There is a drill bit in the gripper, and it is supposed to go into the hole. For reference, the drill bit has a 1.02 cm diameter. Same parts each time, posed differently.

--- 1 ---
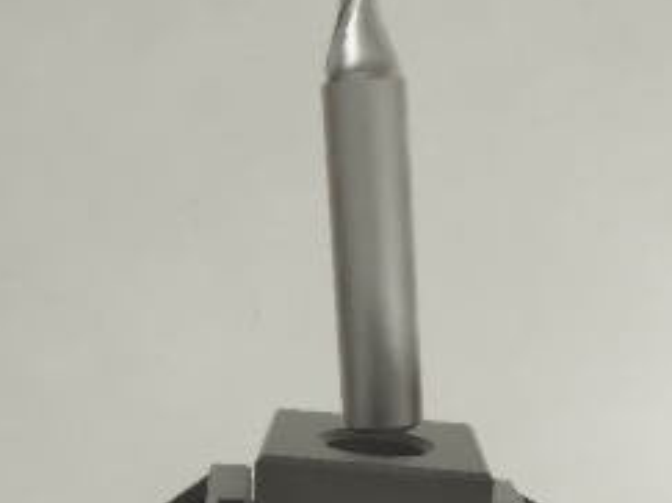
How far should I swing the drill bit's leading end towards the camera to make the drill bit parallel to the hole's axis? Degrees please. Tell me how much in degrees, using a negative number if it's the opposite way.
0

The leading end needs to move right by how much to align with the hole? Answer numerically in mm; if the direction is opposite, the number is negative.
-0.7

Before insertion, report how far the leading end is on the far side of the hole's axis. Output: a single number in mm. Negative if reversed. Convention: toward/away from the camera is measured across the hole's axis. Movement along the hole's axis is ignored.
-2.9

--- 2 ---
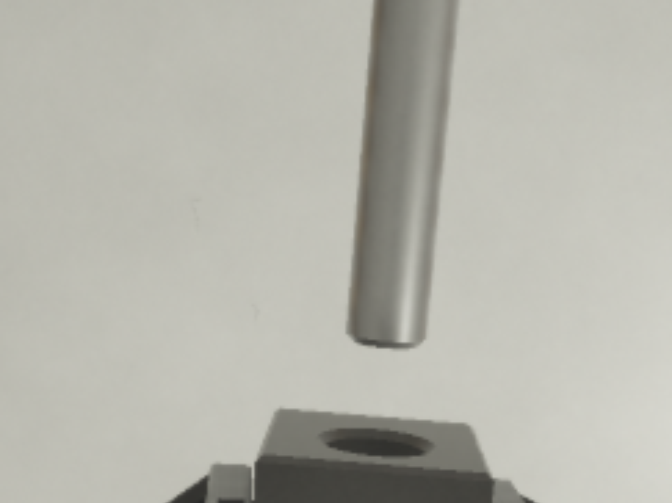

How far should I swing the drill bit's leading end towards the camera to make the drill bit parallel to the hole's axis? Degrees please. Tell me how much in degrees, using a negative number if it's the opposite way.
0

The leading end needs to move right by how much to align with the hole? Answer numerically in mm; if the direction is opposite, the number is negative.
0.0

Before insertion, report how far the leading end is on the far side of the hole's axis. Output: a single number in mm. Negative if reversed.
0.0

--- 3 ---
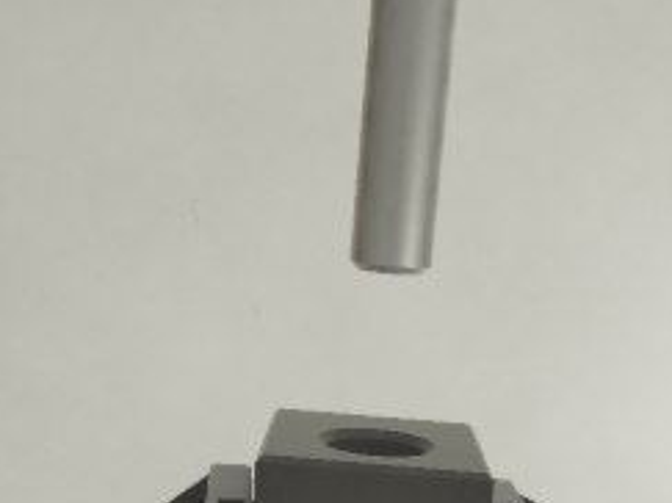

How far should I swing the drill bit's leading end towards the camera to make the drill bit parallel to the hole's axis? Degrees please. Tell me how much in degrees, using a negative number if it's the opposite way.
0

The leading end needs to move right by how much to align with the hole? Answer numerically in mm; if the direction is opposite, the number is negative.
0.2

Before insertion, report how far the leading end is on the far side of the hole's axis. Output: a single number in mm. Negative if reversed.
0.0

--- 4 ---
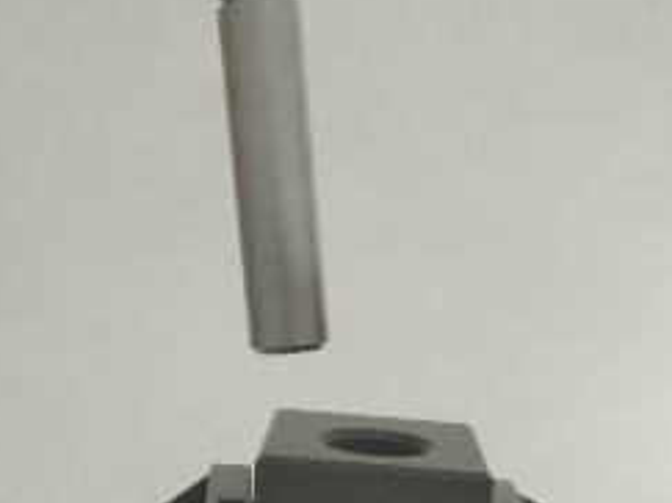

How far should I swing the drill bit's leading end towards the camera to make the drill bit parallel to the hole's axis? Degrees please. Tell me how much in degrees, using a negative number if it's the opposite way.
-4

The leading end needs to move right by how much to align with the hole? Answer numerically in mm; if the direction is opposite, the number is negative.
11.8

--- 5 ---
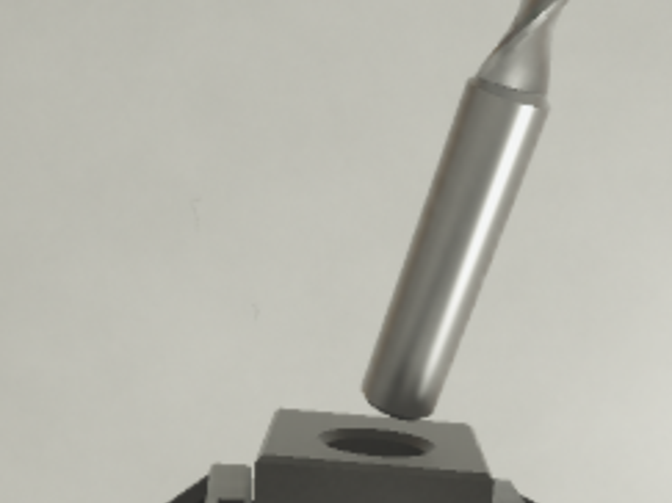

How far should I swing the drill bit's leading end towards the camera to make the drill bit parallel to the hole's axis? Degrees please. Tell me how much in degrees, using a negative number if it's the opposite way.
13

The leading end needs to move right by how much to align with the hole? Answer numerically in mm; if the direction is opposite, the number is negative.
-2.0

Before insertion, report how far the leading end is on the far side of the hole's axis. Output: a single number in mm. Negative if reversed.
4.3

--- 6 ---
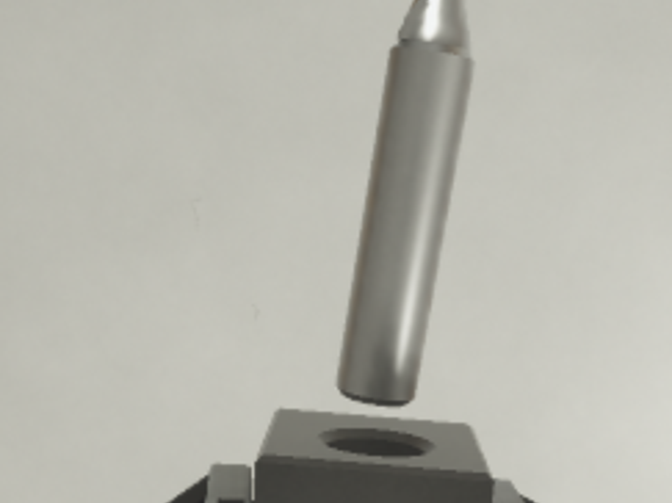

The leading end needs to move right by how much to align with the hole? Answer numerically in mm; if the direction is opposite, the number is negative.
0.8

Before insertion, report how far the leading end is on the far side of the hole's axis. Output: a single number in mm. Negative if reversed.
-1.9

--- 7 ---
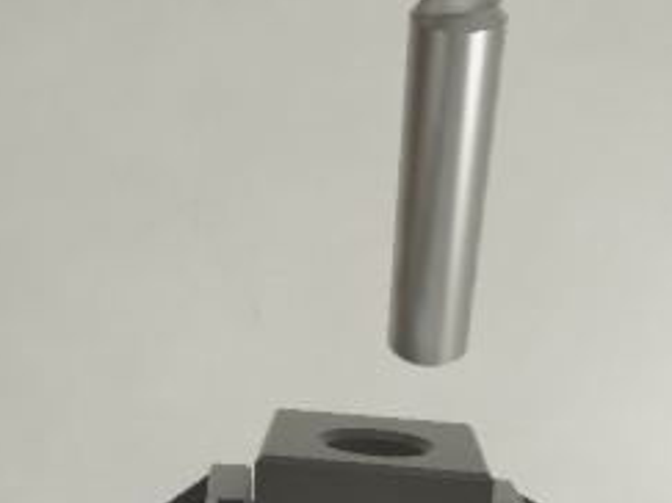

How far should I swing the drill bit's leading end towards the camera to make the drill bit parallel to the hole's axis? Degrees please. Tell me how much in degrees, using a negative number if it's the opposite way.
26

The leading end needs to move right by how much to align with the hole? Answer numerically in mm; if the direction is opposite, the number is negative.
-5.3

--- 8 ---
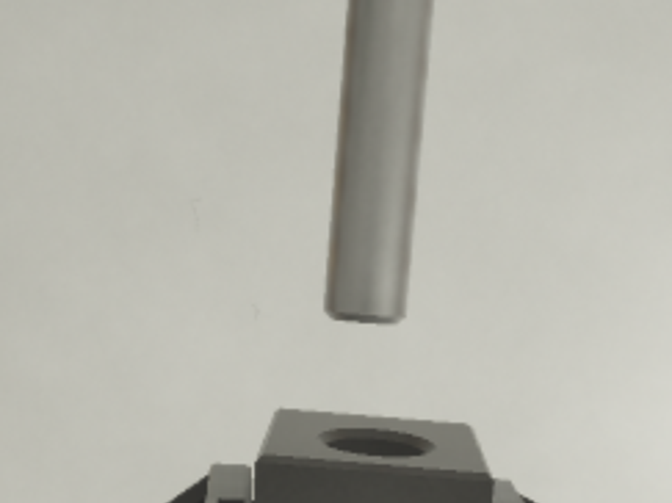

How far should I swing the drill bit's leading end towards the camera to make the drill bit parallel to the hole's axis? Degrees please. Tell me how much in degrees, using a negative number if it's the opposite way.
-5

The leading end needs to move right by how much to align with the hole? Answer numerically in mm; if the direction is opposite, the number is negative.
2.9

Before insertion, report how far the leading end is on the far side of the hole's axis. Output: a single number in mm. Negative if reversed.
-4.0
